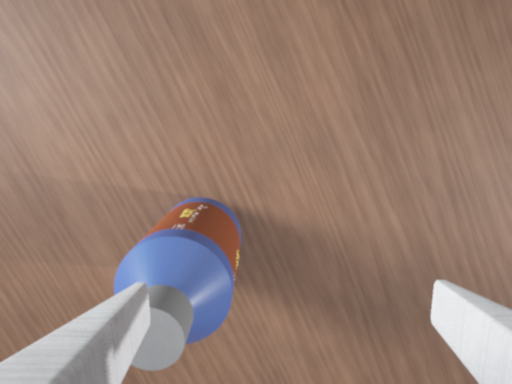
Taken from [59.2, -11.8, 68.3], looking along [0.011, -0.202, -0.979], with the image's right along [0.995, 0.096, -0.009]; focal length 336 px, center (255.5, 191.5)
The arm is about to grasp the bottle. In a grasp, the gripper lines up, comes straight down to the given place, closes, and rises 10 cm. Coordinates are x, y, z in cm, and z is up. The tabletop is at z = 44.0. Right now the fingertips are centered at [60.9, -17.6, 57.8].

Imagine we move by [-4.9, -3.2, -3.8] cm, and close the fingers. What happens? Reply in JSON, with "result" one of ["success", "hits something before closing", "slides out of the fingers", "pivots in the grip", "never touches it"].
{"result": "success"}

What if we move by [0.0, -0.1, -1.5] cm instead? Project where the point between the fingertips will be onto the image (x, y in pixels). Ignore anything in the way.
[286, 284]

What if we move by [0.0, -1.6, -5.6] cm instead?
[276, 272]
